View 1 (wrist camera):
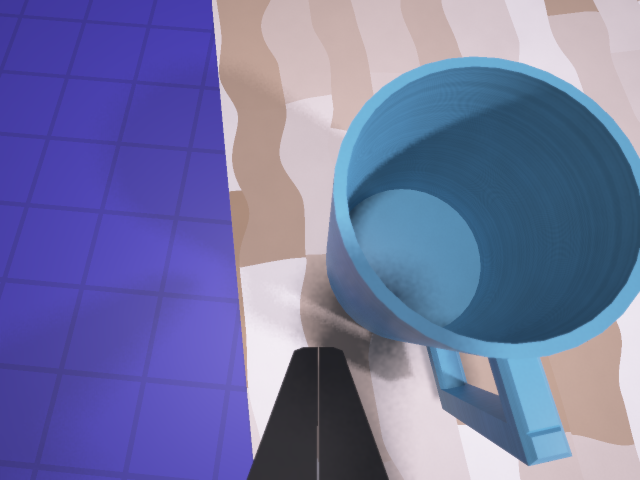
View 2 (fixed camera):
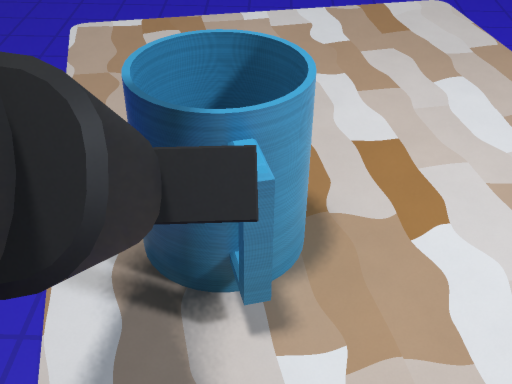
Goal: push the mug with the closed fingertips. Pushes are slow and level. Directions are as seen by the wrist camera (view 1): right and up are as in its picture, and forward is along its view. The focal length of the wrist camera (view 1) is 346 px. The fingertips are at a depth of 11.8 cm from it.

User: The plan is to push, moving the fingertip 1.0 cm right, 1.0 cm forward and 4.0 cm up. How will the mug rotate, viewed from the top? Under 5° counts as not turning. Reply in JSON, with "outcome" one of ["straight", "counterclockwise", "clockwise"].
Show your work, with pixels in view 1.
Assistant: The push goes from (318, 350) to (345, 235).
In view 1, it goes mostly up.
The center of mass is at (431, 254). Projected to the push's height, it's at (448, 244).
The push's line passes left of the center of mass.
Pushing up, left of the center of mass, turns it clockwise.
Answer: {"outcome": "clockwise"}

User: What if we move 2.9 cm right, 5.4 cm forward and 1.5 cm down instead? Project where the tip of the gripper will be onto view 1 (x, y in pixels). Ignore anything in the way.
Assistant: (376, 346)

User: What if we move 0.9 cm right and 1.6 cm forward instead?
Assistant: (342, 337)
